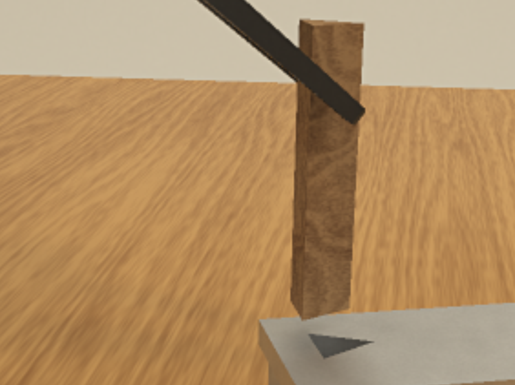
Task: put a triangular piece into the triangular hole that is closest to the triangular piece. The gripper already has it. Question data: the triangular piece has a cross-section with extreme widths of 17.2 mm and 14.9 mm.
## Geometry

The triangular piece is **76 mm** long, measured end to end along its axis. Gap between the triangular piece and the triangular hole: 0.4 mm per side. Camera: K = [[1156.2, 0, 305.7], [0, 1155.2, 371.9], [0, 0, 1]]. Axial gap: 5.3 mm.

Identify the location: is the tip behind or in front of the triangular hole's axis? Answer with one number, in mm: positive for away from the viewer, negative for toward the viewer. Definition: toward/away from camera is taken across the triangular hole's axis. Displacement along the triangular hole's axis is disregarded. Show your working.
Tip at (314, 309), triangular hole at (335, 344)
Gap along the axis ≈ 5.3 mm
Pushed straight in, it lands at (313, 327)
Its miss has a component of 15.9 px away from the viewer
Scale that way ≈ 1.32 px/mm
Offset = 15.9 / 1.32 = 12.0 mm
Final answer: 12.0
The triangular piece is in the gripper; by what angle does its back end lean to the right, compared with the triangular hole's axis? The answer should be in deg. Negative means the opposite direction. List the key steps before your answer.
Tip at (314, 309)
50 mm back along its center line: (321, 125)
If it were straight, that would be at (317, 126)
The difference has a component of 3.8 px to the right
At about 3.89 px/mm, that's 3.8 / 3.89 = 1.0 mm
Its back end leans asin(1.0 / 50) = 1° that way, so its tip points to the left
Final answer: 1
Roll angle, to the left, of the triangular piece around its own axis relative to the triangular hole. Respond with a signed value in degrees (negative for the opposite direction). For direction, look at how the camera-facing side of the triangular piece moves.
2
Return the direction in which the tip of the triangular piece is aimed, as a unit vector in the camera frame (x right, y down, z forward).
[-0.03, 0.93, 0.37]
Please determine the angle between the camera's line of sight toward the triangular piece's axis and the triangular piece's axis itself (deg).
71 degrees
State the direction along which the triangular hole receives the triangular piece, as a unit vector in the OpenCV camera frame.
[-0.02, 0.92, 0.39]
